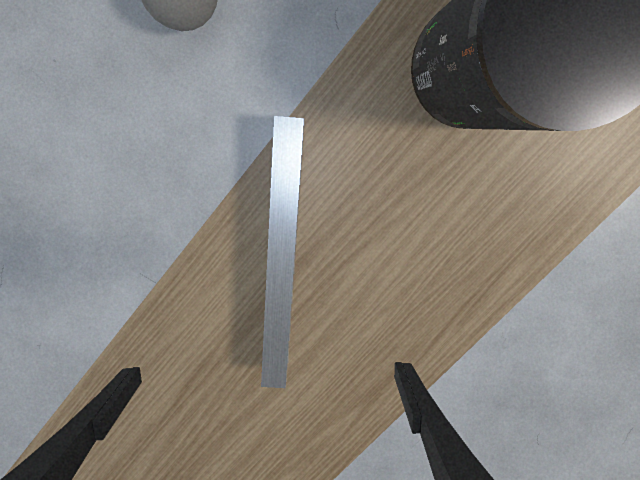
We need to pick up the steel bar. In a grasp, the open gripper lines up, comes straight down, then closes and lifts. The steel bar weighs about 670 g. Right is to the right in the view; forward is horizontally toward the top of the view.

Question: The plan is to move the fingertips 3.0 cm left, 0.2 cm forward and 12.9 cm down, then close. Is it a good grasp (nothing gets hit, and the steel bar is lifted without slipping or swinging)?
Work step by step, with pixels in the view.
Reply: Open fingertips: (173, 255) and (309, 253)
Their height above the table: 1.5 cm
Way in: clear.
The fingers overlap it by 1.5 cm from their tips.
Width at the pads: 1.7 cm
Once gripped, the pads press on it head-on.
Weight: about 670 g
Center of mass: (282, 257), 0.2 cm horizontally from the middle of where it's gripped
The pads can hold that.
Answer: Yes.
